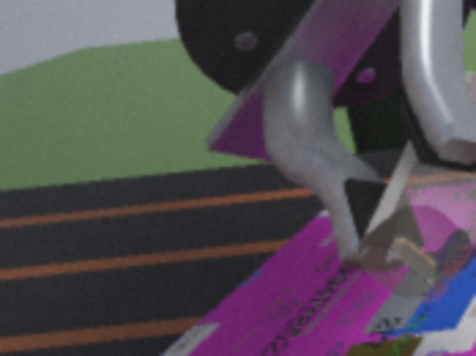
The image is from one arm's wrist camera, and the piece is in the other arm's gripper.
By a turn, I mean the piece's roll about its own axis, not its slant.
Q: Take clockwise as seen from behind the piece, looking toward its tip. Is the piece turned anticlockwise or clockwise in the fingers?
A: Anticlockwise
